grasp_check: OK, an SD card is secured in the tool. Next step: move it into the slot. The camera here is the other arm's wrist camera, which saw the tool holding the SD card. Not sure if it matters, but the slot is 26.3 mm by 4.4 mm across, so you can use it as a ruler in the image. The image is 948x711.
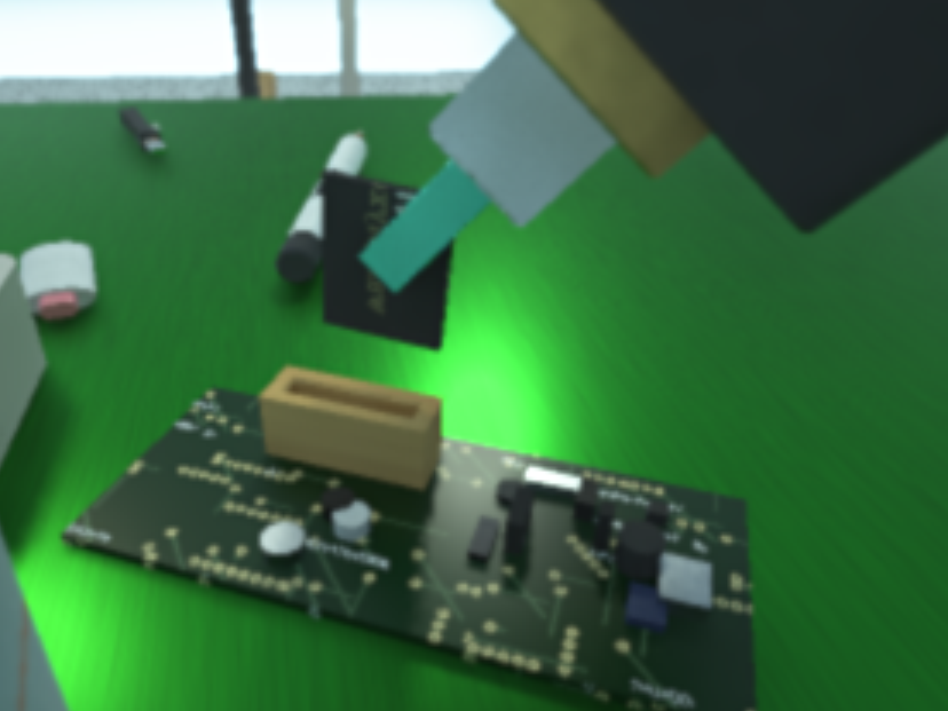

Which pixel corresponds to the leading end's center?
(382, 335)

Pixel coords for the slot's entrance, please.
(352, 396)

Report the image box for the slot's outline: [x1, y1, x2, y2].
[285, 378, 420, 416]

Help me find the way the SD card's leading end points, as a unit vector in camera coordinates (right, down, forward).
[-0.07, 0.76, 0.65]

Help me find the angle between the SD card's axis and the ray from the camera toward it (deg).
52

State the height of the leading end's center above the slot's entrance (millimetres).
9.2

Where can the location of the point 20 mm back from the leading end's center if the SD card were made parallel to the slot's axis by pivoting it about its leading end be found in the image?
(381, 239)

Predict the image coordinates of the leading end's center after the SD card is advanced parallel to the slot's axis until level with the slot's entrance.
(383, 375)

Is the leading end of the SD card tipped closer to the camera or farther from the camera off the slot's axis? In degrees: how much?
8° farther

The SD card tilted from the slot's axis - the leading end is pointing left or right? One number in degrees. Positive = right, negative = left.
-2

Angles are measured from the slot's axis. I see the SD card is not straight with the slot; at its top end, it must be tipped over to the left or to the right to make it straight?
It must be tipped to the left.

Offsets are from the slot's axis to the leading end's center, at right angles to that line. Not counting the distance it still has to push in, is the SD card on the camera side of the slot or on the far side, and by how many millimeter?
On the far side, 7.5 mm.

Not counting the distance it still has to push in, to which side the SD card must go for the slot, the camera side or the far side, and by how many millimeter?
To the camera side, 7.5 mm.

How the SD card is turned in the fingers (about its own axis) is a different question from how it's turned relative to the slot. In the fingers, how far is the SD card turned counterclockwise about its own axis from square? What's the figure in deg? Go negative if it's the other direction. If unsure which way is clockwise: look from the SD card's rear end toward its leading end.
0

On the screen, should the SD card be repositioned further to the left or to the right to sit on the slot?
It should be repositioned further to the left.

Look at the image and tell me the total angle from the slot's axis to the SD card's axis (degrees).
9
